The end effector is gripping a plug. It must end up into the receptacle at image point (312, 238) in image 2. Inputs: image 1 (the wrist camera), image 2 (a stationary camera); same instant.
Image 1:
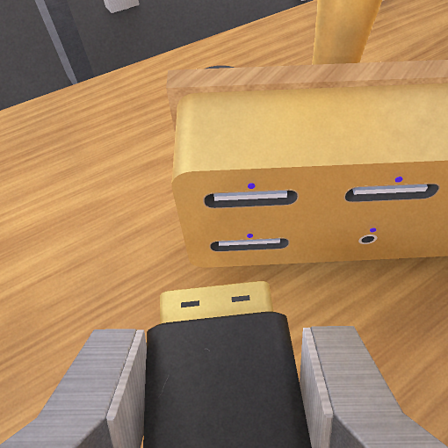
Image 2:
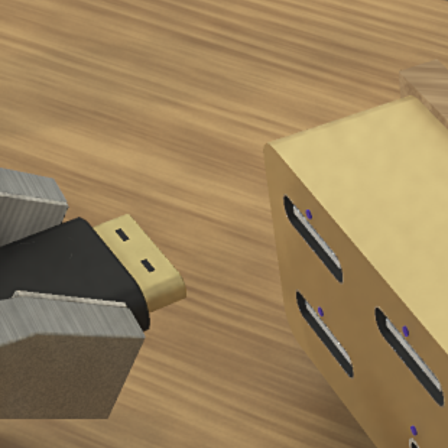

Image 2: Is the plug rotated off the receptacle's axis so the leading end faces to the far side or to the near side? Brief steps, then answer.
If it were straight, the plug would be seen about 78° from end-on
It's seen about 76° from end-on
Its rear end leans 78 - 76 = 2° to the near side, so its leading end points to the far side
Answer: far side
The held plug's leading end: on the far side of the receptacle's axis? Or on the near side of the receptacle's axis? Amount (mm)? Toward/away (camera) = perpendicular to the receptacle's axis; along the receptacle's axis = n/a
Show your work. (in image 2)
Image 2: leading end at x=156, y=254, receptacle at x=312, y=238
Image 1: leading end at x=215, y=290, receptacle at x=250, y=199
Let g be the gap along the axis, d the offset away from image 2's camera, and s the offset downward in image 2
s ≈ -7.3 mm
In image 2 it looks 29.0 mm out along the axis: 0.96 g + 0.28 d = 29.0
In image 1 it looks -10.6 mm across the axis (right is positive): -0.81 d + 0.58 s = -10.6
Solving: g = 27.9 mm, d = 7.9 mm
Answer: 7.9 mm to the far side
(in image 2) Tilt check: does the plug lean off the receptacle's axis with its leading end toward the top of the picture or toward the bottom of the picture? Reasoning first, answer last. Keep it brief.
Leading end at x=156, y=254
10 mm back along its center line: x=108, y=274
If it were straight, that would be at x=106, y=272
The difference has a component of 2.2 px toward the bottom of the picture
At about 5.2 px/mm, that's 2.2 / 5.2 = 0.4 mm
Its rear end leans asin(0.4 / 10) = 2° that way, so its leading end points toward the top of the picture
Answer: up
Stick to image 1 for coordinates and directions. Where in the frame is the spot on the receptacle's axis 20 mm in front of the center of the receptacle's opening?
x=256, y=260
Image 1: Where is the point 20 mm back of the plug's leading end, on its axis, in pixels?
x=222, y=378
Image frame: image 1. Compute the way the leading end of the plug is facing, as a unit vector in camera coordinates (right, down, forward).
[-0.11, -0.81, 0.58]
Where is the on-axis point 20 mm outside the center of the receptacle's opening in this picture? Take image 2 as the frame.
x=217, y=273
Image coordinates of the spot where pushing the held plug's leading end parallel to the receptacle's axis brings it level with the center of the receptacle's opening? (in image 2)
x=289, y=207
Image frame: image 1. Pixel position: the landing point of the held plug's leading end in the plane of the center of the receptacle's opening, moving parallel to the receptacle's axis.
x=213, y=199
